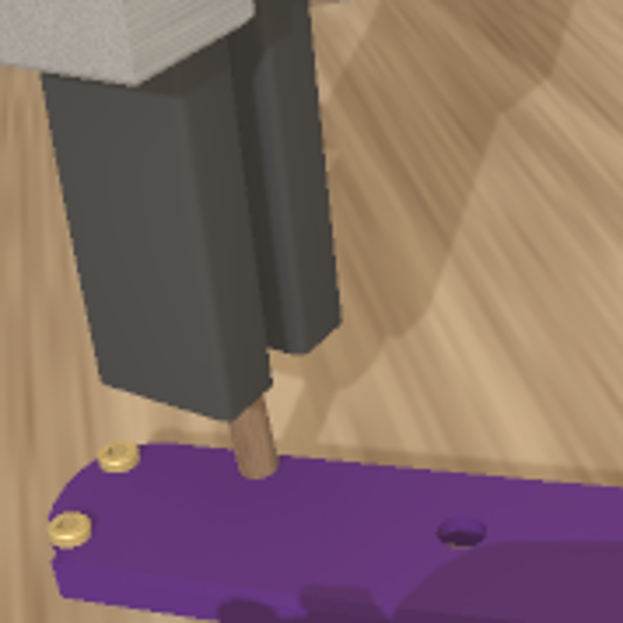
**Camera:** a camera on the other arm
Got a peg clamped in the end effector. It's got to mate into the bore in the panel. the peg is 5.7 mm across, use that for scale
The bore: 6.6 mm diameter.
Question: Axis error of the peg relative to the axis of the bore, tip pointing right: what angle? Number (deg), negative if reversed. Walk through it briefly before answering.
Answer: Tip at [258, 465]
10 mm back along its center line: [246, 410]
If it were straight, that would be at [249, 406]
The difference has a component of 3.5 px left
At about 7.33 px/mm, that's 3.5 / 7.33 = 0.5 mm
Its upper end leans asin(0.5 / 10) = 3° that way, so its tip points right
Answer: 3
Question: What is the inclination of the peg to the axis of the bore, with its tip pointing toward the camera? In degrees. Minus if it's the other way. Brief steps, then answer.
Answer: Tip at [258, 465]
10 mm back along its center line: [246, 410]
If it were straight, that would be at [249, 406]
The difference has a component of 3.2 px toward the camera
At about 4.14 px/mm, that's 3.2 / 4.14 = 0.8 mm
Its upper end leans asin(0.8 / 10) = 5° that way, so its tip points away from the camera
Answer: -5
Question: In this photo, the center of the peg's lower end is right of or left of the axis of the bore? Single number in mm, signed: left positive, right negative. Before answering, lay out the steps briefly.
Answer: Tip at [258, 465], bore at [461, 531]
Gap along the axis ≈ 0.4 mm
Pushed straight in, it lands at [259, 467]
Its miss has a component of 194.0 px left
Scale that way ≈ 7.43 px/mm
Offset = 194.0 / 7.43 = 26.1 mm
Answer: 26.1
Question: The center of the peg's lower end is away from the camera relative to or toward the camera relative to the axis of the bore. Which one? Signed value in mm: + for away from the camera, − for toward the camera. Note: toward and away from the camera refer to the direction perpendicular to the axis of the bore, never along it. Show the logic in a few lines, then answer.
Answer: Tip at [258, 465], bore at [461, 531]
Gap along the axis ≈ 0.4 mm
Pushed straight in, it lands at [259, 467]
Its miss has a component of 86.3 px away from the camera
Scale that way ≈ 4.56 px/mm
Offset = 86.3 / 4.56 = 18.9 mm
Answer: 18.9
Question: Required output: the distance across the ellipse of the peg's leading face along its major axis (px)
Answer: 40
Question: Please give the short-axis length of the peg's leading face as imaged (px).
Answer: 26
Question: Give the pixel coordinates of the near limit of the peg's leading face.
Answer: [259, 478]
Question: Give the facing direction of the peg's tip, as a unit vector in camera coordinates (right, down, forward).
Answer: [0.10, 0.81, 0.57]
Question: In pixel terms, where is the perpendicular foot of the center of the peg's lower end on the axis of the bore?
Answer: [461, 529]
